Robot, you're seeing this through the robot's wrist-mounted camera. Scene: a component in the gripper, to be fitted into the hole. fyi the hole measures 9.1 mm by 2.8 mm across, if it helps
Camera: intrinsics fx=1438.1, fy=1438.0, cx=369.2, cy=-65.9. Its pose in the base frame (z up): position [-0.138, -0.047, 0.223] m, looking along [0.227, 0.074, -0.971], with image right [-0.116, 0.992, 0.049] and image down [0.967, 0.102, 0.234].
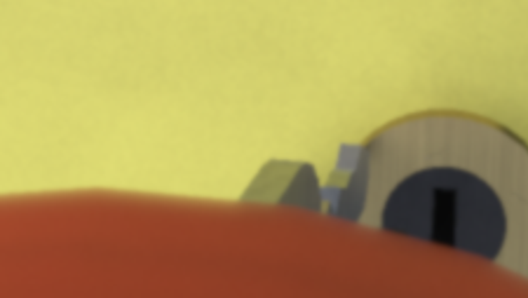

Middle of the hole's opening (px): (443, 225)
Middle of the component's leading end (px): (360, 161)
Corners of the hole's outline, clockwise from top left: (432, 187), (457, 188), (454, 262), (430, 260)
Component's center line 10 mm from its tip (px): (341, 195)
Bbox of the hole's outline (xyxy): [430, 187, 457, 262]
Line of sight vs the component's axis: 24°
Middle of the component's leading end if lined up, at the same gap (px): (443, 237)
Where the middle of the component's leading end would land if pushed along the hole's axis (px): (362, 151)
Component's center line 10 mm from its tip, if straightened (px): (353, 198)
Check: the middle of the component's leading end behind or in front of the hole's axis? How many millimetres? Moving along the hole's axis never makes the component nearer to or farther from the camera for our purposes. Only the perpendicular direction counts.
7.8 mm in front
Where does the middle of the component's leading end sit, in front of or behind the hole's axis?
In front
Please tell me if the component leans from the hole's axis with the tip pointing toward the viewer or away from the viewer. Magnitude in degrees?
1° away
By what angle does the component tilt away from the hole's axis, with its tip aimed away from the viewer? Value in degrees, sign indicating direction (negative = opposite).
1
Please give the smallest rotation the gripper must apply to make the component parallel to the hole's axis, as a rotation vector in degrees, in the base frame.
[-7, 1, 0]
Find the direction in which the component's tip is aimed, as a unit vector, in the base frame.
[0.00, 0.24, -0.97]
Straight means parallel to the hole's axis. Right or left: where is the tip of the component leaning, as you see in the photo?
right
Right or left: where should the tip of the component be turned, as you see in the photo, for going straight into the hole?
left
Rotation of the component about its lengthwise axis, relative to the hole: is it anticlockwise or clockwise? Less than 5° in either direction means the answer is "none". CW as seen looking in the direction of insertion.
none
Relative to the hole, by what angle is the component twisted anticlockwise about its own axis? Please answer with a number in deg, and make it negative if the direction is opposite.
1
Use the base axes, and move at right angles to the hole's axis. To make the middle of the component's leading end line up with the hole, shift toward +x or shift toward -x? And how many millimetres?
7.7 mm +x
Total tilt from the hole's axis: 7°
